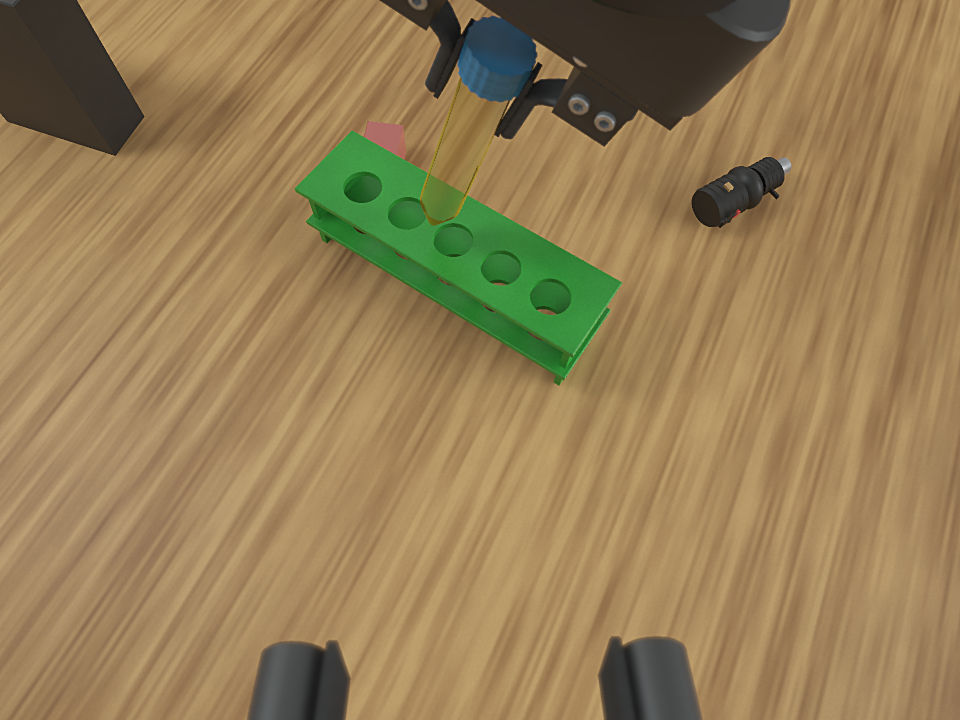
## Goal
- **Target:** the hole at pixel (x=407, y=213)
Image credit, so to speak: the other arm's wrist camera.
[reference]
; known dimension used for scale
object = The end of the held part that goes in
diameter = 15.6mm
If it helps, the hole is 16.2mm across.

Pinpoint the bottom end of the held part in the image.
(433, 221)
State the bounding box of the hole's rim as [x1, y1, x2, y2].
[387, 196, 427, 229]
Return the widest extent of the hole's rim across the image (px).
40 px
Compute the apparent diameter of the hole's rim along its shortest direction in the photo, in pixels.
32 px
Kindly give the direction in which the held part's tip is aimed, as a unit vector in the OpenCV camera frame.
[-0.26, 0.31, 0.91]
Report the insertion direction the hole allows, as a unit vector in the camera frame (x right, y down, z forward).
[-0.02, 0.41, 0.91]
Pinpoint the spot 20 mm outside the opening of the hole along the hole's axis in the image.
(403, 181)
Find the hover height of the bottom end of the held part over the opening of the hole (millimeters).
10 mm
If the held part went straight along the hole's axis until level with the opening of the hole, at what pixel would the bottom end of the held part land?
(434, 236)
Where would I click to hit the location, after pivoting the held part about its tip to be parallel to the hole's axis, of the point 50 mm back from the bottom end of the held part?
(427, 127)
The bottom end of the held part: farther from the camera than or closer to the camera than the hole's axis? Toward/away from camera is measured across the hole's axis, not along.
closer
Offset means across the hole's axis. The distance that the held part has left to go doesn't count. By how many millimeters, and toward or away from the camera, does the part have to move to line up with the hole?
13 mm away from the camera.
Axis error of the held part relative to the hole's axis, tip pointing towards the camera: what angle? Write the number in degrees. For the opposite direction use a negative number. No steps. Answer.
-7
